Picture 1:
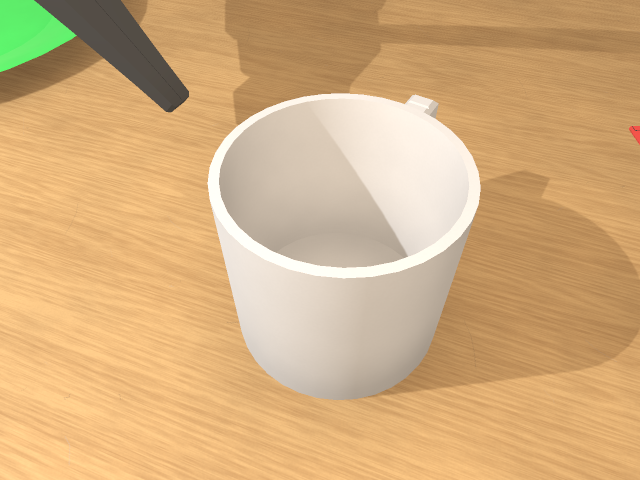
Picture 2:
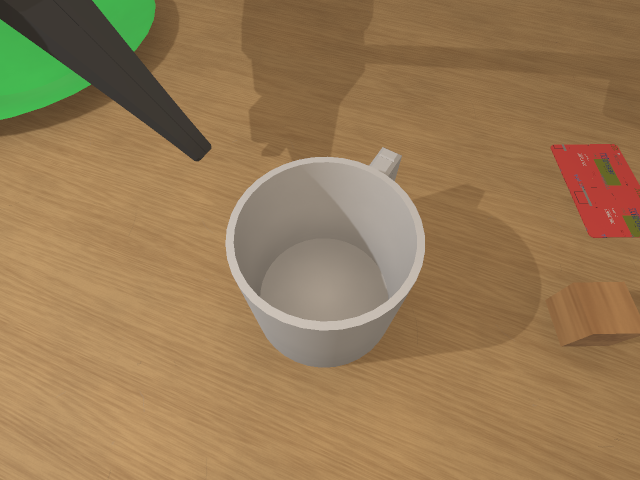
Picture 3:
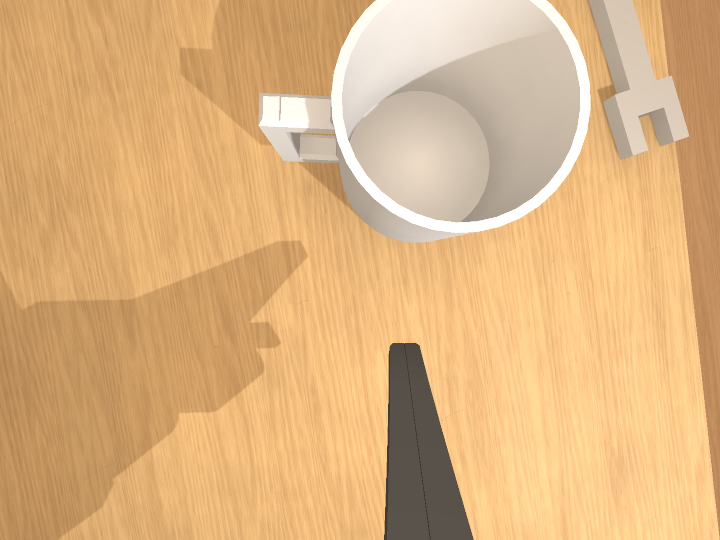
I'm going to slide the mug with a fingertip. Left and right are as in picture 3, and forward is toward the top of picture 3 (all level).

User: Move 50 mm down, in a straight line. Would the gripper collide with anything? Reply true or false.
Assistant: false
